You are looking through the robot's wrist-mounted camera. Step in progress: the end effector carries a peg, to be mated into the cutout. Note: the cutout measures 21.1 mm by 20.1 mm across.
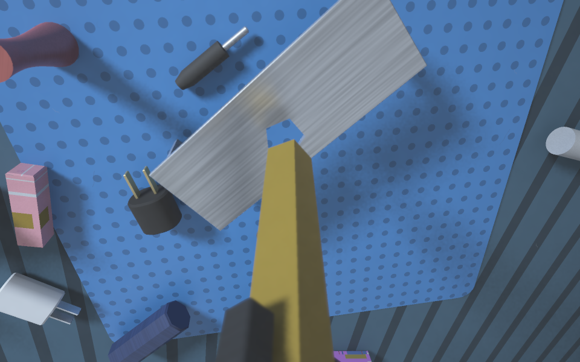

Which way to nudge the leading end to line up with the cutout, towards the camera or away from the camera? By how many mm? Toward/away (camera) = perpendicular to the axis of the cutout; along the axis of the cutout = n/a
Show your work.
Leading end at (288, 158), cutout at (284, 138)
Gap along the axis ≈ 29.3 mm
Pushed straight in, it lands at (281, 135)
Its miss has a component of 4.1 px towards the camera
Scale that way ≈ 1.78 px/mm
Offset = 4.1 / 1.78 = 2.3 mm
Answer: away, 2.3 mm

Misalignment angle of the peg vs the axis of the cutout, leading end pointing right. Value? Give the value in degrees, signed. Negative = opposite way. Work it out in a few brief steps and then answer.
Leading end at (288, 158)
50 mm back along its center line: (287, 235)
If it were straight, that would be at (307, 225)
The difference has a component of 22.2 px left
At about 3.19 px/mm, that's 22.2 / 3.19 = 7.0 mm
Its rear end leans asin(7.0 / 50) = 8° that way, so its leading end points right
Answer: +8

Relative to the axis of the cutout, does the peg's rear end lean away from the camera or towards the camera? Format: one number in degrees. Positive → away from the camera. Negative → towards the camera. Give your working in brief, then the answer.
If it were straight, the peg would be seen about 26° from end-on
It's seen about 29° from end-on
Its rear end leans 29 - 26 = 3° away from the camera, so its leading end points towards the camera
Answer: +3
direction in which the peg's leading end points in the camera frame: [0.00, -0.54, 0.84]
